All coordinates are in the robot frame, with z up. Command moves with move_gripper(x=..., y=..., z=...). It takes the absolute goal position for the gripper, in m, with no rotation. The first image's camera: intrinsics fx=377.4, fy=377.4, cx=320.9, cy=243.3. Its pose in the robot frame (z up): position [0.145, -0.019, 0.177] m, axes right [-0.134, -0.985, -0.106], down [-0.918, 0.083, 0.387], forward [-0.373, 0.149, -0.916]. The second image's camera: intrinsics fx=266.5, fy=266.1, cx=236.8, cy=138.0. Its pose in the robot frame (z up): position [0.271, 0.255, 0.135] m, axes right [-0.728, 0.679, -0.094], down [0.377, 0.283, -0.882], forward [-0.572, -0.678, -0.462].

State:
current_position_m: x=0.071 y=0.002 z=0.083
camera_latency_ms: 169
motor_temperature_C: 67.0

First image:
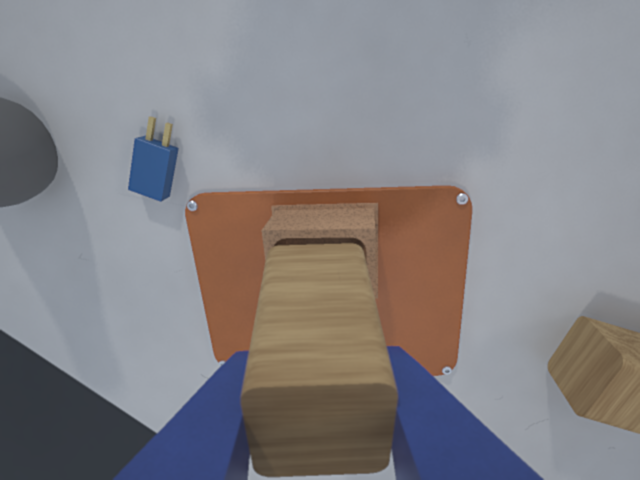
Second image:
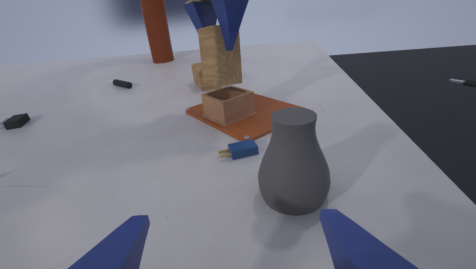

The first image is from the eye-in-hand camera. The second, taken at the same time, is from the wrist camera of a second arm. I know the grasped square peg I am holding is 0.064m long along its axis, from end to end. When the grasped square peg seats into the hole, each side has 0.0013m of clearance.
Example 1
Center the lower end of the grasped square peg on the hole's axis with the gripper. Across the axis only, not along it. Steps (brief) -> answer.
Now at x=0.071 y=0.002 z=0.083
Move by x=-0.005 y=0.000 z=0.000
x: 0.071 - 0.005 = 0.066
y: 0.002 + 0.000 = 0.002
z: 0.083 + 0.000 = 0.083
So: move_gripper(x=0.066, y=0.002, z=0.083)
